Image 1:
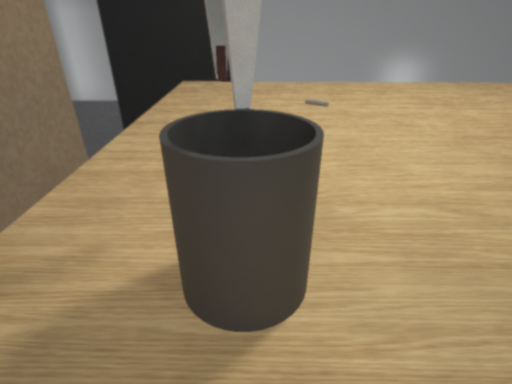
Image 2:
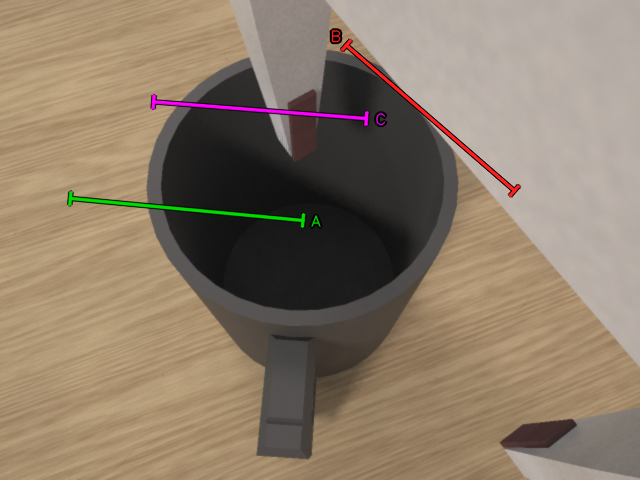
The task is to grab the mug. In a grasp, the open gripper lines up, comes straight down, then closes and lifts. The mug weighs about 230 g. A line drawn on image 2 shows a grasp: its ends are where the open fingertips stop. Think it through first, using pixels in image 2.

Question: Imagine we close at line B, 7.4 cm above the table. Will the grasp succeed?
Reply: Open fingertips: (346, 45) and (514, 190)
Way in: clear.
Between the pads: nothing. They close 0.8 cm to the side of it.
Answer: No
